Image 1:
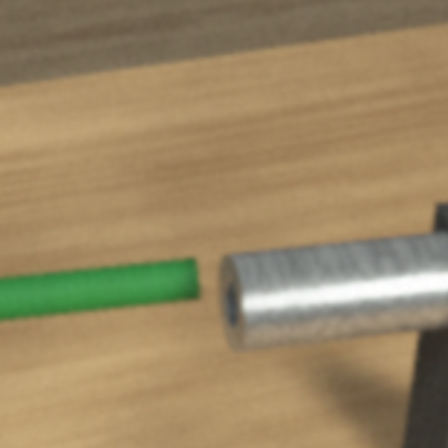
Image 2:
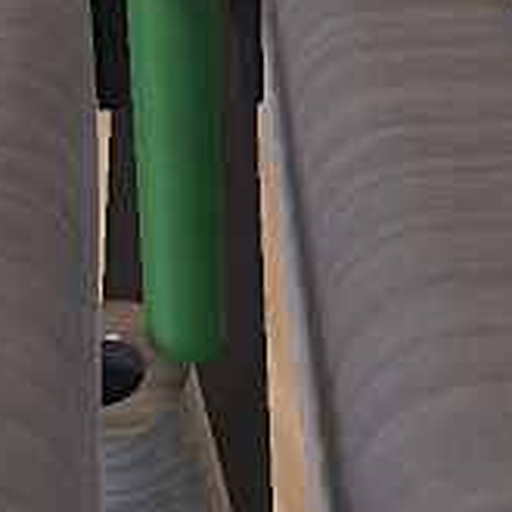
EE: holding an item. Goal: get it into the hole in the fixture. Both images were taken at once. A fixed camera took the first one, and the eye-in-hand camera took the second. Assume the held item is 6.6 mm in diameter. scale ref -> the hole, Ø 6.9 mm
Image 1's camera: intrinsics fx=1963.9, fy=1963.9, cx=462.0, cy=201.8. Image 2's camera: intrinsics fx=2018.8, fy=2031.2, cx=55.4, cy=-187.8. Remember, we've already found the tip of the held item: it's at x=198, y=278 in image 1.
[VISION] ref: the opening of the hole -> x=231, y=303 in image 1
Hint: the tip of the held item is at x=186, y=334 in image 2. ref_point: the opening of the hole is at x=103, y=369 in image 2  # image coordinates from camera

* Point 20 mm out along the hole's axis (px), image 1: x=97, y=318
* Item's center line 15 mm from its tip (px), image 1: x=97, y=289
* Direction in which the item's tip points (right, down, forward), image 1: [0.97, -0.10, 0.20]
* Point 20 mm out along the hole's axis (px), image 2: x=53, y=200
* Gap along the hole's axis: 3.1 mm
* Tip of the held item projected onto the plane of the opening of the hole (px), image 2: x=192, y=359
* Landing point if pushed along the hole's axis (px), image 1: x=217, y=276
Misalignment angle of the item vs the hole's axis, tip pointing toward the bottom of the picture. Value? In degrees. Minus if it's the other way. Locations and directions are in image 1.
+0.2
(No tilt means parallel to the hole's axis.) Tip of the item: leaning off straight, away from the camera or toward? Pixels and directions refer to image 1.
Toward
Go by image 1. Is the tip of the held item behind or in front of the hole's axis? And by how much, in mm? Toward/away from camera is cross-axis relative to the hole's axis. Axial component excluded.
6.2 mm behind
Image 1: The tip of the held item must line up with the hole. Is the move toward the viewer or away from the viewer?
Toward
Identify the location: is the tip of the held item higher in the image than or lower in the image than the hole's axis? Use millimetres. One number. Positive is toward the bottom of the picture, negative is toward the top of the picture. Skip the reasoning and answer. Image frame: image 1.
-4.3
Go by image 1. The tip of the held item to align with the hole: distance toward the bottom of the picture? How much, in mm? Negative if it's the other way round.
+4.3
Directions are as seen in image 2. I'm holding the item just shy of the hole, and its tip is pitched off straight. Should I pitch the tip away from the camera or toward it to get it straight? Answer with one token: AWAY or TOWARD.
AWAY
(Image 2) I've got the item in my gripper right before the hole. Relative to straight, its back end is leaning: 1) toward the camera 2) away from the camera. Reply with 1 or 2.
2
